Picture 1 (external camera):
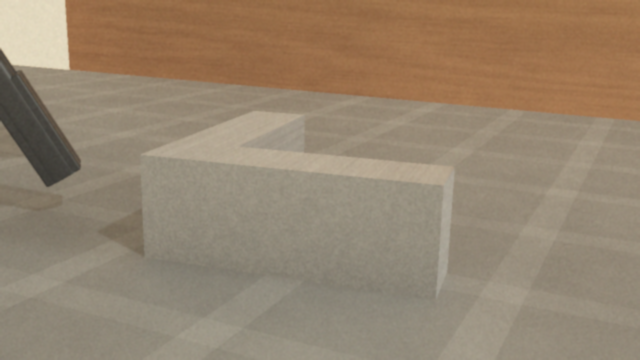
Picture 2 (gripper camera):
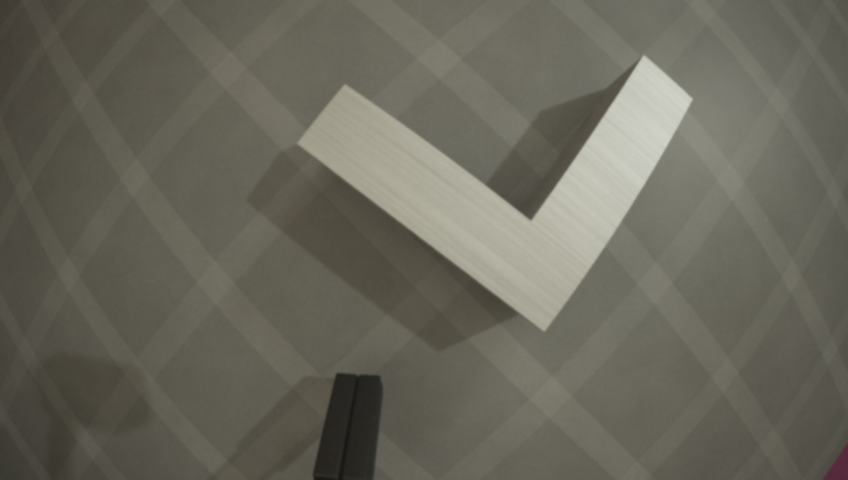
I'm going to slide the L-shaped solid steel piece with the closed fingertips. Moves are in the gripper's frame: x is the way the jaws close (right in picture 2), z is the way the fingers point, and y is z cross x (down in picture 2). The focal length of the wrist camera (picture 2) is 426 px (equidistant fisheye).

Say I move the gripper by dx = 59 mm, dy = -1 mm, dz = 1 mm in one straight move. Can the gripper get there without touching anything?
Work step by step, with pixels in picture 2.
Path of the gripper's tip: [359, 387] to [545, 386]
Height above the table: 14 mm to 14 mm
Nothing is in the way.
Answer: Yes.

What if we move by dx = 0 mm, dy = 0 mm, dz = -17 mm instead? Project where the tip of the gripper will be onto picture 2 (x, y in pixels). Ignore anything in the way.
[352, 429]

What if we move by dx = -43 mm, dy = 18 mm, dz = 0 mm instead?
[245, 411]

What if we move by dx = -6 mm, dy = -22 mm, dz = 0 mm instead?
[332, 333]

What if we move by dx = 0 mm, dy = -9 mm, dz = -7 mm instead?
[354, 385]

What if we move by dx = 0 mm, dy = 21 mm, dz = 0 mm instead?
[364, 427]

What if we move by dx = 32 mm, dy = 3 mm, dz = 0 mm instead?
[461, 396]
